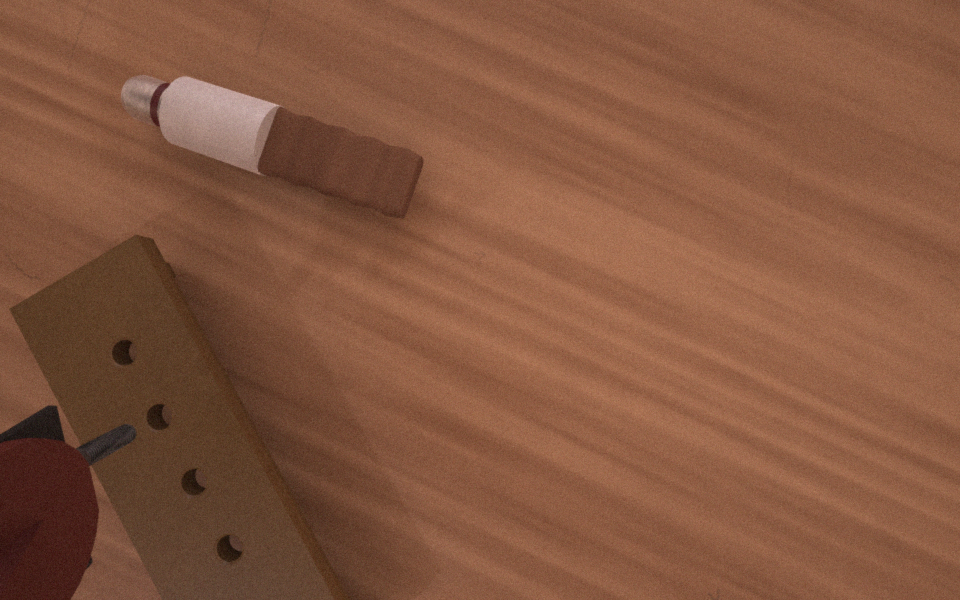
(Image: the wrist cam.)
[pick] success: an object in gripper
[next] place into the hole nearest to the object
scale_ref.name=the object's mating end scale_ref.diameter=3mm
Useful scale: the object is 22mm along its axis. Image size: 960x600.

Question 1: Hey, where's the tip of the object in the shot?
[126, 433]
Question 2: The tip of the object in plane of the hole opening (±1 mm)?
No
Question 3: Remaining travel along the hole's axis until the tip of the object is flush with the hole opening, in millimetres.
10 mm
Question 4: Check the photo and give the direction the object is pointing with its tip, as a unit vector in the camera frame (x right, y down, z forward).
[-0.05, -0.07, 1.00]
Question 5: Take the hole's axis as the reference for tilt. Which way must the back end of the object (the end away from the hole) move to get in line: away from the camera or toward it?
Away from the camera
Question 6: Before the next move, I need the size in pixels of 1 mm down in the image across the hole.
6.0
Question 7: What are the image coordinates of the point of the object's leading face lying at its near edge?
[136, 430]
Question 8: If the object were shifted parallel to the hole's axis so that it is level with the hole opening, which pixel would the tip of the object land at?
[165, 421]
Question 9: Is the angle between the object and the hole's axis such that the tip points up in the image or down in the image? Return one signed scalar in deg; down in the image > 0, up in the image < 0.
-7
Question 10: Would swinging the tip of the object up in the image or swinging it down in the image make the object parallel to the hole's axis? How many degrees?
7° down
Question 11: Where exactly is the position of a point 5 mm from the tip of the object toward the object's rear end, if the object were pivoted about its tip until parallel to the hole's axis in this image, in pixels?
[104, 440]
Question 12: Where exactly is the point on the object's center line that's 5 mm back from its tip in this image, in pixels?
[107, 443]
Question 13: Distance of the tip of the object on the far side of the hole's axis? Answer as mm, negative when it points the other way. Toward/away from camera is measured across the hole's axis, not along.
-1
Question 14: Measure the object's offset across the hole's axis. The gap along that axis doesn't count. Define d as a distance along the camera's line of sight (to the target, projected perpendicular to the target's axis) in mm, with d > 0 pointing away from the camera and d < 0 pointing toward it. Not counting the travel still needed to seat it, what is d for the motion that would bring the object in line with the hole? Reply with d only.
1
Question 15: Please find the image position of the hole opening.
[157, 417]
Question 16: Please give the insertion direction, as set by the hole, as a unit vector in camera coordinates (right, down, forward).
[0.04, 0.04, 1.00]
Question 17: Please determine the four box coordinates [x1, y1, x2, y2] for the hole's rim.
[145, 404, 170, 430]
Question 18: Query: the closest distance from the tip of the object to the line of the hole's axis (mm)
2
